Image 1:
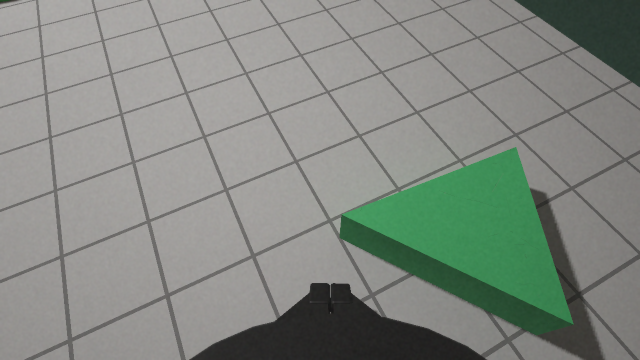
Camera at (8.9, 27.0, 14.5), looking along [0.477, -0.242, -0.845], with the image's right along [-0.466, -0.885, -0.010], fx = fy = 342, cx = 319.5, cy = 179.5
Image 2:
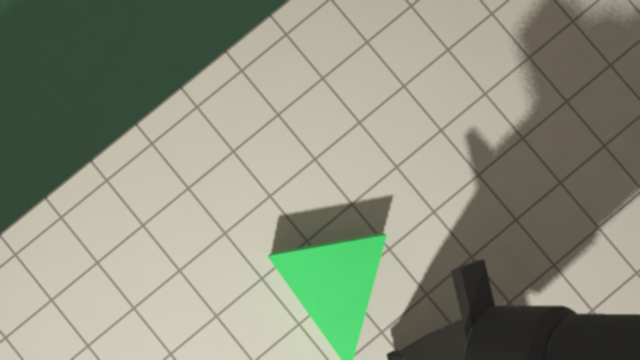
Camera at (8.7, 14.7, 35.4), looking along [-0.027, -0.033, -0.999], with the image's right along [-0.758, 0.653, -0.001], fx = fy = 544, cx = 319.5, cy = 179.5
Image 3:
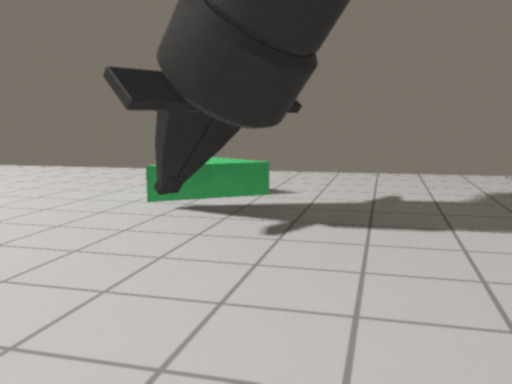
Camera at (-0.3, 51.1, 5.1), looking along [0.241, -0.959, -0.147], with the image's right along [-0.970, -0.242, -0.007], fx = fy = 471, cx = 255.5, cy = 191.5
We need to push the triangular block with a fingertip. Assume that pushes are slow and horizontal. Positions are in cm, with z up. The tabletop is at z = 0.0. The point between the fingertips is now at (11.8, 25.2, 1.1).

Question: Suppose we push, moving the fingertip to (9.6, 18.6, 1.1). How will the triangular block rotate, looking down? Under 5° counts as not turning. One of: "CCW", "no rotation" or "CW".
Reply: CCW

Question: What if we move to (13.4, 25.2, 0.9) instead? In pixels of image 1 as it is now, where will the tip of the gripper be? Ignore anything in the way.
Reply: (310, 257)

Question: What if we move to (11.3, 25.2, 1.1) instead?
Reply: (336, 303)
